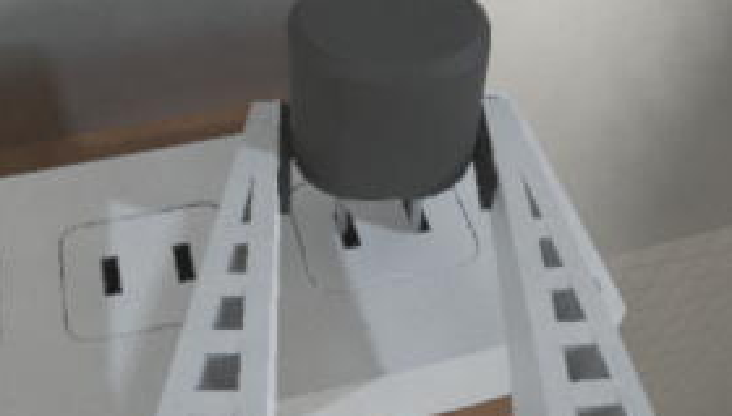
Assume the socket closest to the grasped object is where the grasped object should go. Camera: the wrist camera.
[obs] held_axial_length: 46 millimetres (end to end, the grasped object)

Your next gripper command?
Twist the grasped object 14° counterclockwise, as seen from its tail end. Shift the grasped object 0.9 mm right. Then push it straight in.
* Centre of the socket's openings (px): x=381, y=222
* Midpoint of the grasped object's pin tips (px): x=376, y=220
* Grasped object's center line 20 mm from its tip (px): x=382, y=143
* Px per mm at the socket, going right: 5.7
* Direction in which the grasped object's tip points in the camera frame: [0.04, 0.70, 0.71]
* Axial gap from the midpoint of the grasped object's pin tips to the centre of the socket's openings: 0.3 mm
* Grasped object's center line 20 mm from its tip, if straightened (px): x=384, y=144
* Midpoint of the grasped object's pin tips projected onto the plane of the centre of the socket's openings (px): x=376, y=221
